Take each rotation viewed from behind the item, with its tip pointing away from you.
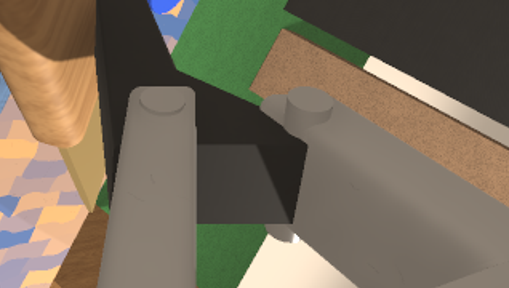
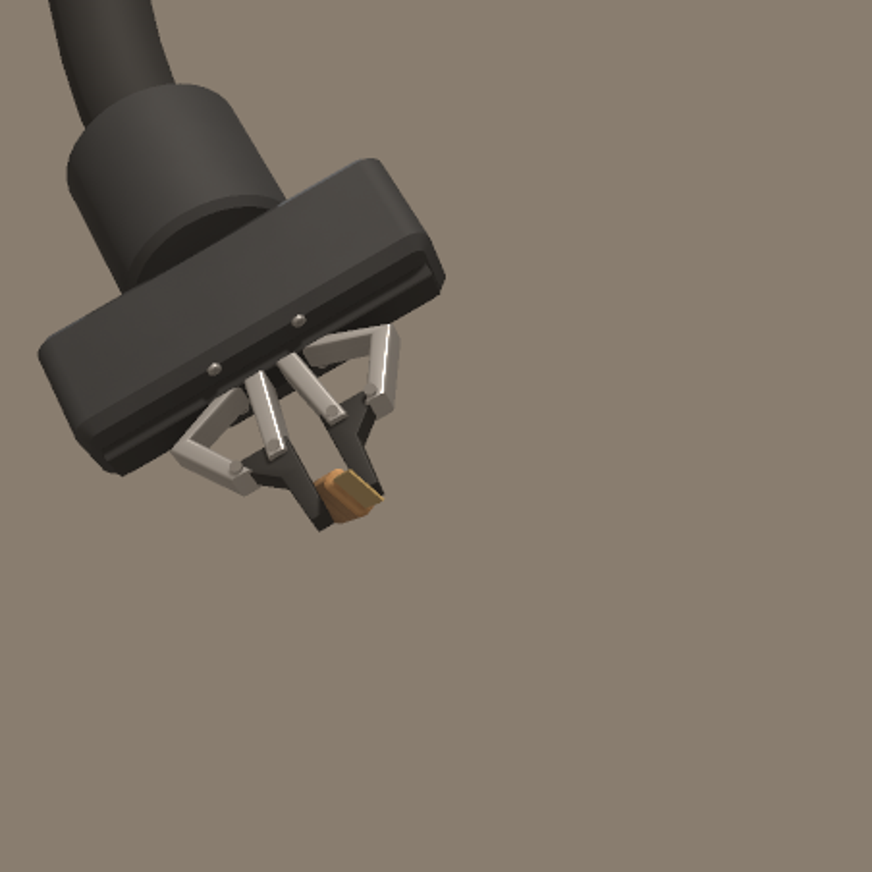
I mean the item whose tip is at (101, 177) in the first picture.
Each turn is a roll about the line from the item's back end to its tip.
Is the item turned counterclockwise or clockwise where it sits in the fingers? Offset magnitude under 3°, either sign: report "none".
Clockwise

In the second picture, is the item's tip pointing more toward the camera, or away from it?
Toward
